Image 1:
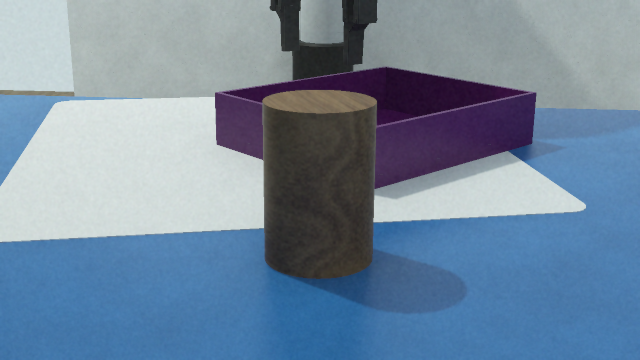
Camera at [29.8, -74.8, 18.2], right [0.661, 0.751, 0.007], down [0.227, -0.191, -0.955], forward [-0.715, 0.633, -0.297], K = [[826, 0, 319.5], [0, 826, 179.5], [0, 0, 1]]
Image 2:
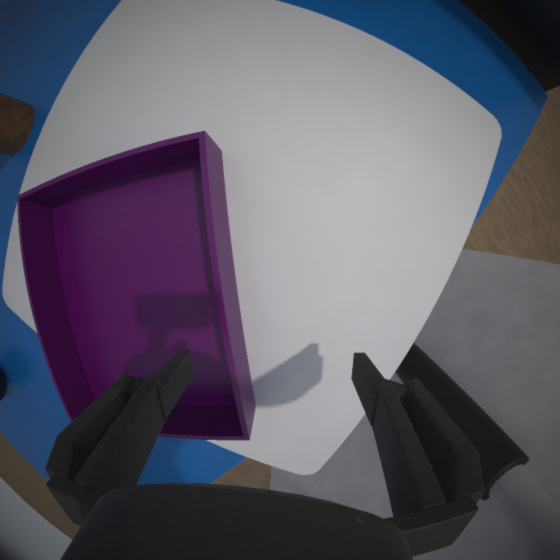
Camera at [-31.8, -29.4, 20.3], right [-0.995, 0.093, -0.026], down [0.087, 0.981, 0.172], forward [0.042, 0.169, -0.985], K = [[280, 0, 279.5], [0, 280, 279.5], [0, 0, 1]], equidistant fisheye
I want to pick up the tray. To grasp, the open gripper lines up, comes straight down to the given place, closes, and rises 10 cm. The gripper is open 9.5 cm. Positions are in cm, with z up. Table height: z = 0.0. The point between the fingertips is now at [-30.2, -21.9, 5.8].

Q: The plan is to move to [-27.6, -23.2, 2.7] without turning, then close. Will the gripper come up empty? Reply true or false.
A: false
